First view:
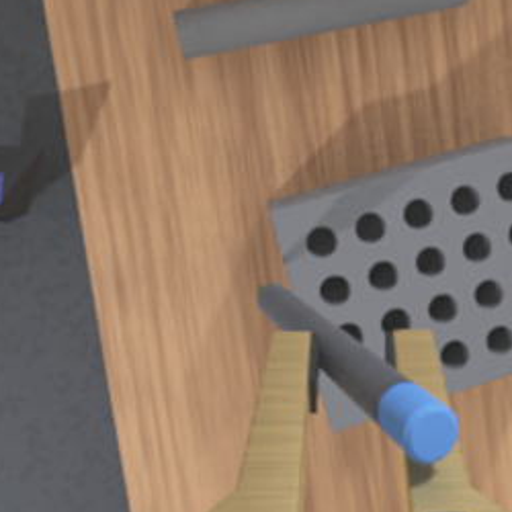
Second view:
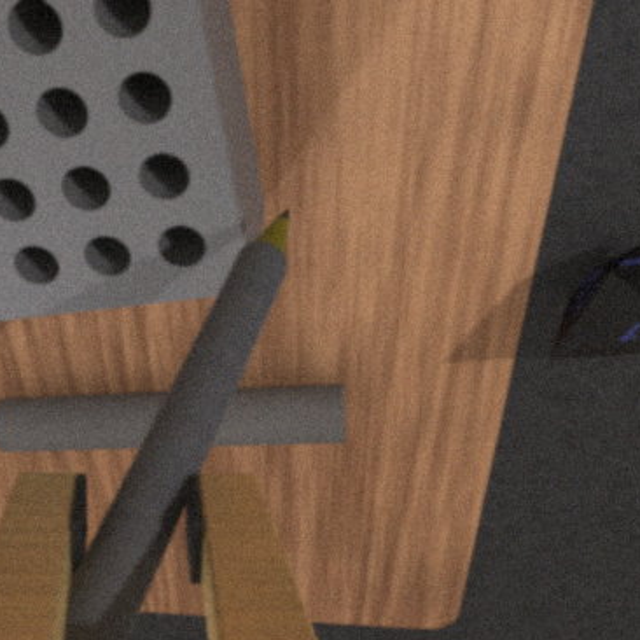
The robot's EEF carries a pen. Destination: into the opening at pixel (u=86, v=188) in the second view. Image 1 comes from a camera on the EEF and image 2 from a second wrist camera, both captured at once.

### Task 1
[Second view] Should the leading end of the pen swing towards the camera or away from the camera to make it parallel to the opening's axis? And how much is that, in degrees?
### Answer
away, 2 degrees

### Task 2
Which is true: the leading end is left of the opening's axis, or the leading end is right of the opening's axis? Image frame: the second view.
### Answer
right

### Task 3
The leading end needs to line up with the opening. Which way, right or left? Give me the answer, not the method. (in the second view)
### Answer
left

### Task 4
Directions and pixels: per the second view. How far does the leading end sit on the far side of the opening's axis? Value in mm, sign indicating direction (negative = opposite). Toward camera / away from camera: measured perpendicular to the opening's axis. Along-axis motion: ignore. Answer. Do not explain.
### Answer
-7.3

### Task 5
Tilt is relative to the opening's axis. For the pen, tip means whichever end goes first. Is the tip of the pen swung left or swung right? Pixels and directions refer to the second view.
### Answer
It's swung right.
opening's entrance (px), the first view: (383, 276)
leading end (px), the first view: (258, 286)
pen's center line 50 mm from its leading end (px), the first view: (299, 321)
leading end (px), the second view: (287, 211)
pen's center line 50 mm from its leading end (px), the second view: (218, 356)
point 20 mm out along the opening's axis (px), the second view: (67, 239)
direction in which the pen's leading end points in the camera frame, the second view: [0.35, -0.66, 0.67]
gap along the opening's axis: 4.0 mm
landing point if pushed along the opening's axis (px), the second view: (287, 201)
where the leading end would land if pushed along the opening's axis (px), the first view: (257, 284)
